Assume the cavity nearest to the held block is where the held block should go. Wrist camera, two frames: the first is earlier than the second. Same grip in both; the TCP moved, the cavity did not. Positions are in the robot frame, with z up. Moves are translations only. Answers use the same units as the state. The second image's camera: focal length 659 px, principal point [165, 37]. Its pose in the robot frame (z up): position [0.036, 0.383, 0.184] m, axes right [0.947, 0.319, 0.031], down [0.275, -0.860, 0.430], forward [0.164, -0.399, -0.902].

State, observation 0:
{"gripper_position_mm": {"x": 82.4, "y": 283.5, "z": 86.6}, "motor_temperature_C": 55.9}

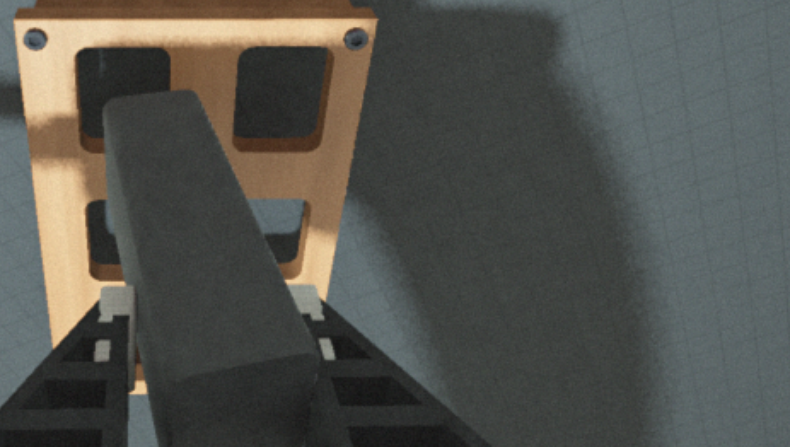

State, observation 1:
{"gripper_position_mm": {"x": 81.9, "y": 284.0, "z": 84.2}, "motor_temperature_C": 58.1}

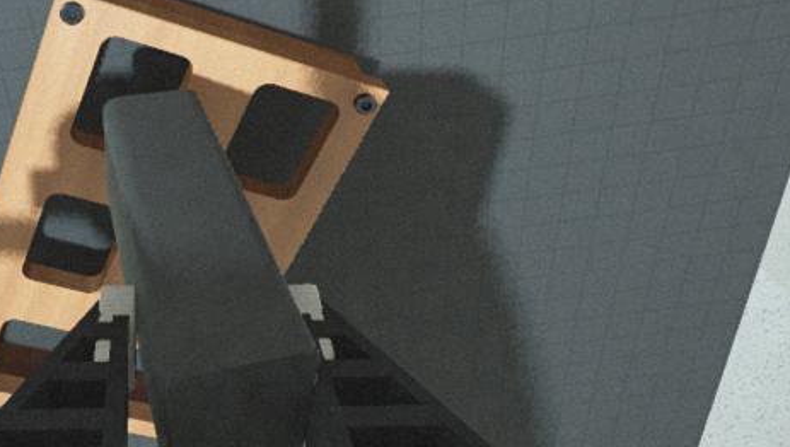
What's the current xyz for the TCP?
{"x": 81.9, "y": 284.0, "z": 84.2}
